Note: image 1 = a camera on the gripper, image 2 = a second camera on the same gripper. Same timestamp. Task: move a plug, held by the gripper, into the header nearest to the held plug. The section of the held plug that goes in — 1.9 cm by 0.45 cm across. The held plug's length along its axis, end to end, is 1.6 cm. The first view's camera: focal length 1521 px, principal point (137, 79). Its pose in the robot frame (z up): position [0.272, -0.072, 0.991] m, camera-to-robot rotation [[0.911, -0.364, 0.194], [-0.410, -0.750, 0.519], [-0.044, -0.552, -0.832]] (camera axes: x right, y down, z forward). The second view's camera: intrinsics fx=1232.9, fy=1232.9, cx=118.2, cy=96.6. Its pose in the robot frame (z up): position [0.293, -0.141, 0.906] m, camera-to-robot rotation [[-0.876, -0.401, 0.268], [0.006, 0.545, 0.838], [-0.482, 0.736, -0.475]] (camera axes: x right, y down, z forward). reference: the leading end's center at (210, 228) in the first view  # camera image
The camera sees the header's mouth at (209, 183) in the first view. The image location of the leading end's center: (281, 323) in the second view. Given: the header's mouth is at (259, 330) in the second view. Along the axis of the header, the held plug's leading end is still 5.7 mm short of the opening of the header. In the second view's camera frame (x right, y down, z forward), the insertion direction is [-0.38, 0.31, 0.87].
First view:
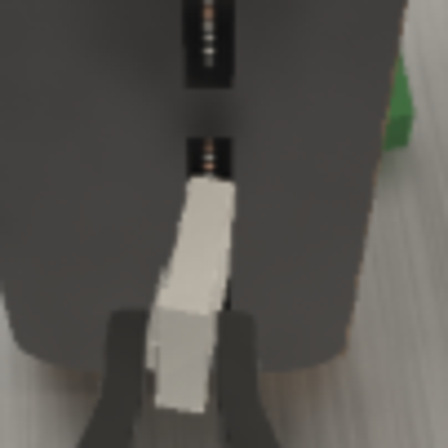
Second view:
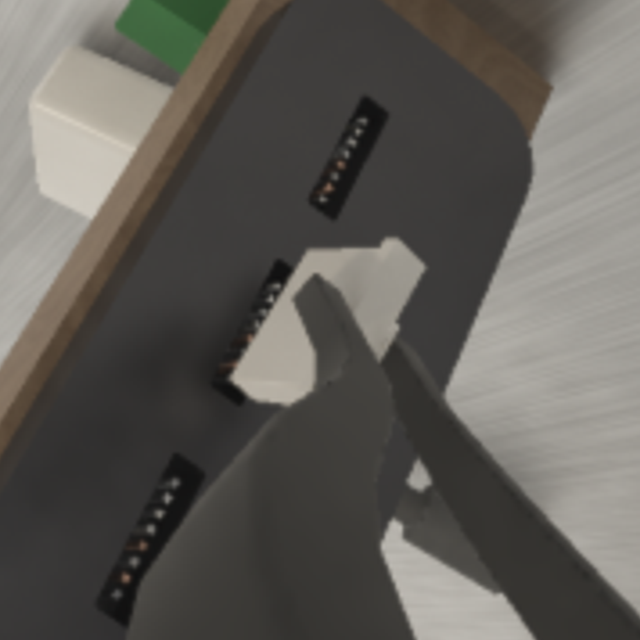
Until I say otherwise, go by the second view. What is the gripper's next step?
Swing the plug's tail end 11 deg up in the image and 2 deg toward the camera, pivoting on its leading end. Then guide it straight in.
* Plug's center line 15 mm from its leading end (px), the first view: (183, 351)
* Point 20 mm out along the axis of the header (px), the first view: (208, 354)
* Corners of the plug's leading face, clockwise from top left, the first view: (191, 173), (234, 181), (227, 279), (187, 272)
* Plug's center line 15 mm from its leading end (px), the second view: (361, 327)
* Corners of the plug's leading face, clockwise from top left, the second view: (307, 248), (331, 271), (254, 401), (228, 378)
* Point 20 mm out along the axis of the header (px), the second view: (347, 303)
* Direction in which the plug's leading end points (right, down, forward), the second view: [-0.46, 0.13, 0.88]
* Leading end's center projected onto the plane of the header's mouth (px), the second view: (258, 330)
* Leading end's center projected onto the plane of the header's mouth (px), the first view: (210, 182)
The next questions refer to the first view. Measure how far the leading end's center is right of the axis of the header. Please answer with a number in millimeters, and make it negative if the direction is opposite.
0
